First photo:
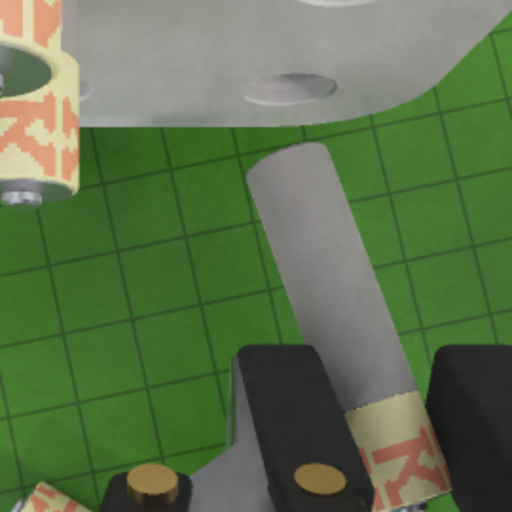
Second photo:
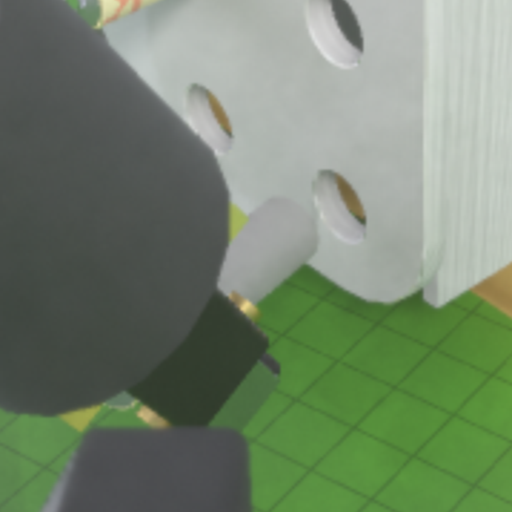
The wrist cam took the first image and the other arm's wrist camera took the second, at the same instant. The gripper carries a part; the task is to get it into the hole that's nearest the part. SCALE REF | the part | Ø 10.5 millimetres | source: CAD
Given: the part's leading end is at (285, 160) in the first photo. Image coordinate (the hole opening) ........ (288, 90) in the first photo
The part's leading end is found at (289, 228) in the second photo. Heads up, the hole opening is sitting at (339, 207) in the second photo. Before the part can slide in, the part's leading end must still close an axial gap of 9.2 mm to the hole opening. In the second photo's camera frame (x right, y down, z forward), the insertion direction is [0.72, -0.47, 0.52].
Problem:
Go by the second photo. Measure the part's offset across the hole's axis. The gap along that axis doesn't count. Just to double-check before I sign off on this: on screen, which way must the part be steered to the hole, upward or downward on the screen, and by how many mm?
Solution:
Downward, 0.8 mm

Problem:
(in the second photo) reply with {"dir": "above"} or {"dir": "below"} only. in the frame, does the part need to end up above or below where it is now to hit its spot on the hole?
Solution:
{"dir": "below"}

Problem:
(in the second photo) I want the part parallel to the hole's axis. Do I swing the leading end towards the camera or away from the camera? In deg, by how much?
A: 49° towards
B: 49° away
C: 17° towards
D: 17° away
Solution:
C

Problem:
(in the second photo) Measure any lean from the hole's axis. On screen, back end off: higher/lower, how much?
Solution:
Lower, 7°

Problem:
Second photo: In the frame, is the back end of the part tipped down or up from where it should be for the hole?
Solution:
down
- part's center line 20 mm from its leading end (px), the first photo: (339, 309)
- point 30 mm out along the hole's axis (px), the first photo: (292, 327)
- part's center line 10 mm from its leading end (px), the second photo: (251, 259)
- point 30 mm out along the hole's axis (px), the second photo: (179, 296)
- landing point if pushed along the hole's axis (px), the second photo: (336, 202)
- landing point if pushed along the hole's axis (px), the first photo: (284, 89)

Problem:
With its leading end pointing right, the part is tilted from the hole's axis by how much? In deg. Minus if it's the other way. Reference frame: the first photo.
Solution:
-18

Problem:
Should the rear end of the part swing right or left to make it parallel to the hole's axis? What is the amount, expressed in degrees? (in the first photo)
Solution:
18° left

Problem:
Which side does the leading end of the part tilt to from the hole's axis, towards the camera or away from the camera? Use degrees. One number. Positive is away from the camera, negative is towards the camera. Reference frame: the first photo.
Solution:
+4
